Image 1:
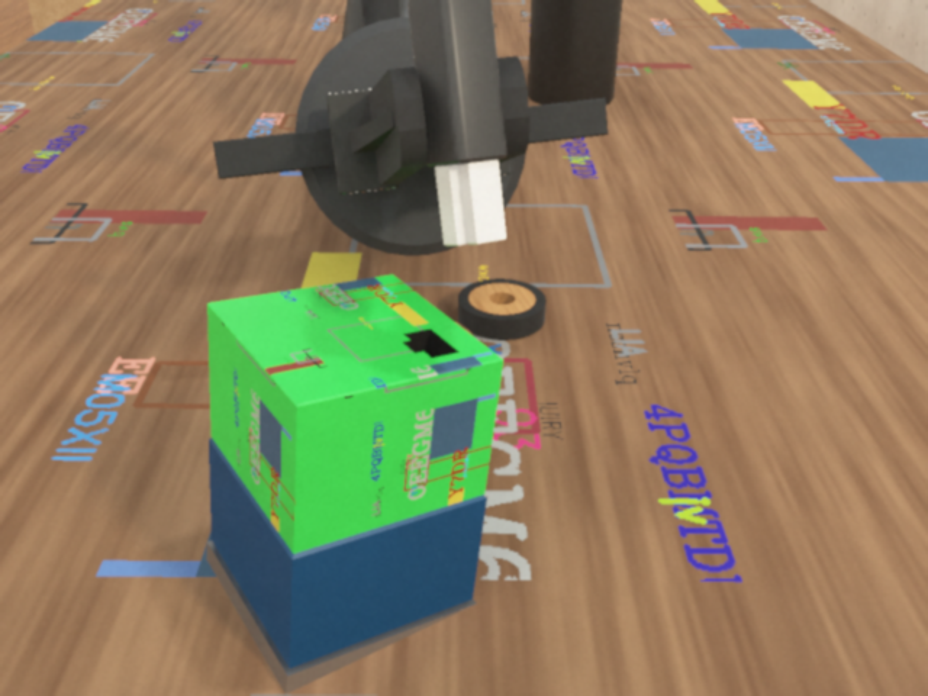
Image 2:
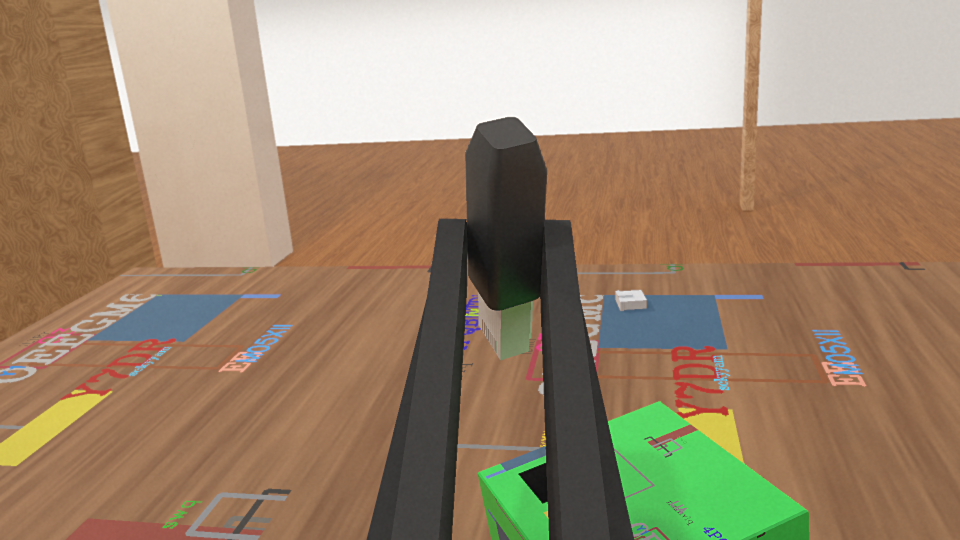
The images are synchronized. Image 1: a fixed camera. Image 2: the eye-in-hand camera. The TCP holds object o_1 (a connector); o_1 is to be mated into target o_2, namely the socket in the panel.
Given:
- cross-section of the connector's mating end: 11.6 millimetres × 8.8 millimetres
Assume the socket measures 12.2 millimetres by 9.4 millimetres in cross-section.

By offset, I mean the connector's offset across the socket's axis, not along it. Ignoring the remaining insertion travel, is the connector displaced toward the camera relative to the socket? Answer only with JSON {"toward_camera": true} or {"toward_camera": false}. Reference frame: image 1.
{"toward_camera": true}
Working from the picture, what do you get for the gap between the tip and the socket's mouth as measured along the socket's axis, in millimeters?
29 mm
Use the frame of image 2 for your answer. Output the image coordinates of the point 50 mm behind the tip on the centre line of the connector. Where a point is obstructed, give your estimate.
(505, 135)
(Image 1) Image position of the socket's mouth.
(431, 343)
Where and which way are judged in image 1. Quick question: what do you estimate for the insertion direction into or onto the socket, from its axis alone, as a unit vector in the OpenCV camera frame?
[-0.10, 0.88, 0.47]
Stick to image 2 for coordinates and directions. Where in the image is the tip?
(503, 338)
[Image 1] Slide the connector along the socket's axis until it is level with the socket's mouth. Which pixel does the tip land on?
(459, 371)
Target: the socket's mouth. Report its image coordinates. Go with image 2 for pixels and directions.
(544, 482)
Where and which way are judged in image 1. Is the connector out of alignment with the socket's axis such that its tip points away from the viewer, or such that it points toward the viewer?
Toward
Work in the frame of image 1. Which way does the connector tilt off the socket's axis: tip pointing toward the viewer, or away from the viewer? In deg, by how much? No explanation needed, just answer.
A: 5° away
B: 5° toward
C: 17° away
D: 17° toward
D
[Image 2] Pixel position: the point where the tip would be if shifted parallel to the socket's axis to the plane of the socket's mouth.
(523, 450)
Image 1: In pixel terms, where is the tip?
(475, 241)
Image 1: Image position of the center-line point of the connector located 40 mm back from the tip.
(451, 24)
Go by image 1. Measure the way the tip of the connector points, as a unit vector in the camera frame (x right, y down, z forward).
[0.11, 0.97, 0.20]
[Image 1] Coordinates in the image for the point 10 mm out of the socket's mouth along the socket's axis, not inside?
(435, 301)
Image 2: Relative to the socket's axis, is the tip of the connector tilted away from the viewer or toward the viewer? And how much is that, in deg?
Away, 19°
